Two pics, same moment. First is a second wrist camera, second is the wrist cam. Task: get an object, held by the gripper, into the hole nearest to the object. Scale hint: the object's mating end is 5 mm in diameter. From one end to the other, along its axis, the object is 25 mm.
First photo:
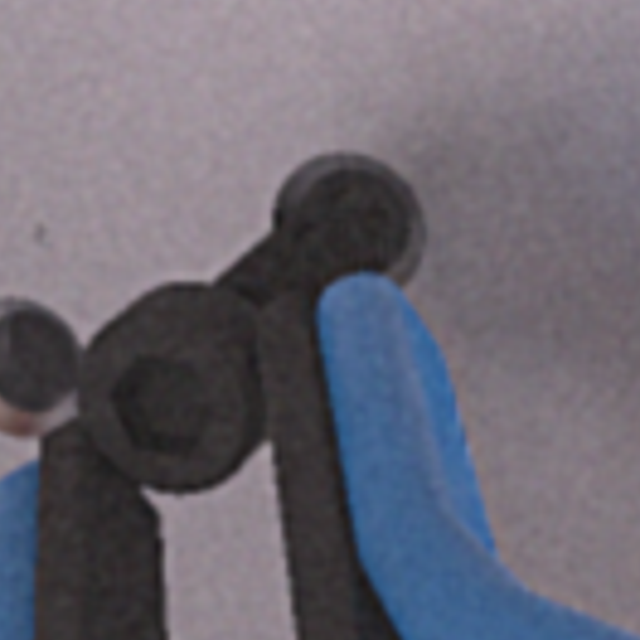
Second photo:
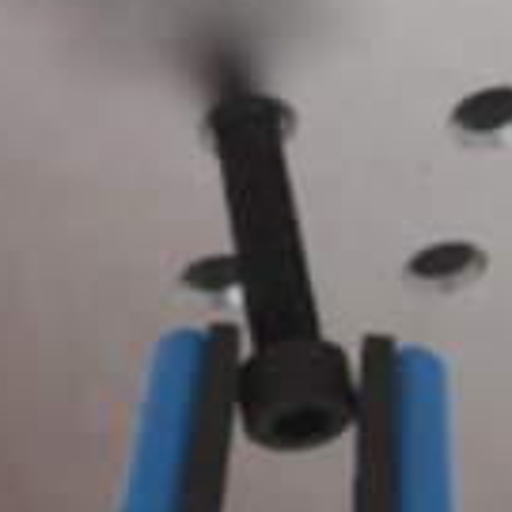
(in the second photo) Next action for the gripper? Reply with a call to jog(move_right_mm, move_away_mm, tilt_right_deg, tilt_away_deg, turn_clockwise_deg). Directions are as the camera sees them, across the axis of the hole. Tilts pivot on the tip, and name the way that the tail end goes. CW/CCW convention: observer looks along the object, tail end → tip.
jog(0.1, 0.1, 0, 0, 0)

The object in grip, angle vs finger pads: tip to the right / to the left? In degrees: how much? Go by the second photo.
13° left
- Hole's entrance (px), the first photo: (348, 229)
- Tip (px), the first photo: (350, 231)
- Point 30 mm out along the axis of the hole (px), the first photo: (113, 443)
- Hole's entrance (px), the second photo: (247, 128)
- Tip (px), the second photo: (246, 128)
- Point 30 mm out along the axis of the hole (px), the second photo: (315, 487)
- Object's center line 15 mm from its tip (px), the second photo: (277, 293)
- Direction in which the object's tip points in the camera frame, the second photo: [-0.18, -0.69, 0.70]
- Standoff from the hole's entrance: 0.02 cm
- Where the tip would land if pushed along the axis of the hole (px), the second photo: (245, 127)
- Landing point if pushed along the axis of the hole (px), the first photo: (351, 231)

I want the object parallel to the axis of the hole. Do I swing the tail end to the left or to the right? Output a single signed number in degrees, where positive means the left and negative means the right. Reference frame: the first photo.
0
